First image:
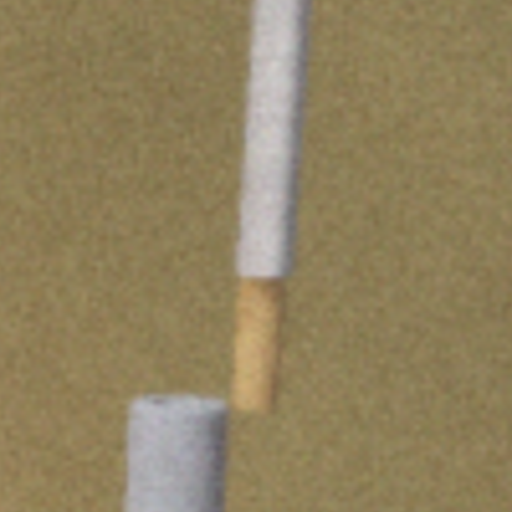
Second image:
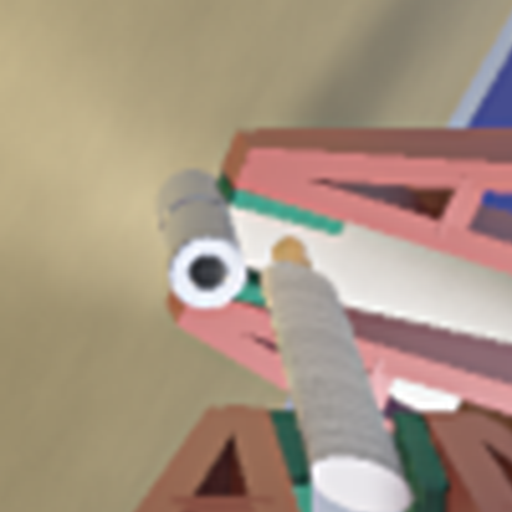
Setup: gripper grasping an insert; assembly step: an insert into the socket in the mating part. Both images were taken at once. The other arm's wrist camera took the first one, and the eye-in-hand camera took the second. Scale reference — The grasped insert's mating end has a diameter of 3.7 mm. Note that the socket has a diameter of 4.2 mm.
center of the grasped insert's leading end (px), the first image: [255, 408]
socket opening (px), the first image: [179, 402]
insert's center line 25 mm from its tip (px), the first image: [277, 83]
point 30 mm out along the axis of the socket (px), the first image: [194, 26]
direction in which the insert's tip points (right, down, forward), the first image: [-0.04, 0.99, 0.14]
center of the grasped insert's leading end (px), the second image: [288, 252]
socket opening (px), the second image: [207, 272]
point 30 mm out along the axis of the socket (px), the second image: [235, 389]
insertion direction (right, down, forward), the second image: [0.01, -0.40, 0.92]
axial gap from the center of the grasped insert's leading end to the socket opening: 0.5 mm
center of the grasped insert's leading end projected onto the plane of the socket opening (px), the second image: [288, 250]
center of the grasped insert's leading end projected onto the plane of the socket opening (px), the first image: [255, 414]

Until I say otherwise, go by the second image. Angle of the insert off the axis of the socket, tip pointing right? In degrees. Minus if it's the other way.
1

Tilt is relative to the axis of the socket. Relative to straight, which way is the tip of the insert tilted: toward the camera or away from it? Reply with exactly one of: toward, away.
away
